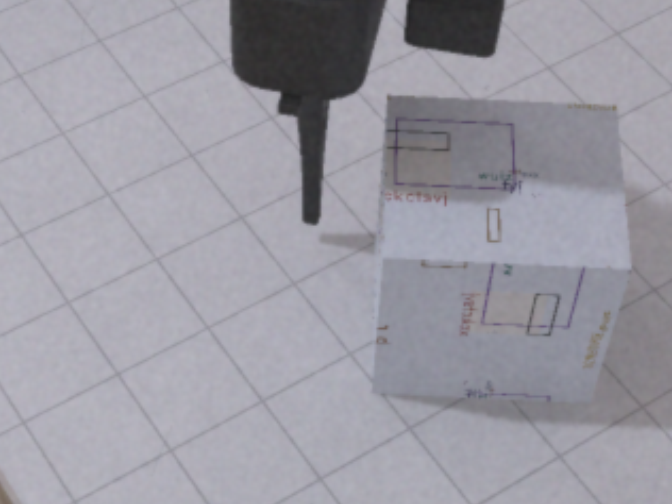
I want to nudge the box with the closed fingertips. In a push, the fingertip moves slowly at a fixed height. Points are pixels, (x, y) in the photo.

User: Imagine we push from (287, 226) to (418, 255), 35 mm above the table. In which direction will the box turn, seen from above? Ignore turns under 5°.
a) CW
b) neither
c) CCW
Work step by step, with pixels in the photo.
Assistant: In the photo, it goes mostly right.
The center of mass is at (491, 252). Projected to the push's height, it's at (487, 271).
The push's line passes through the center of mass.
Pushing right, through the center of mass, slides it with almost no turn.
Answer: b
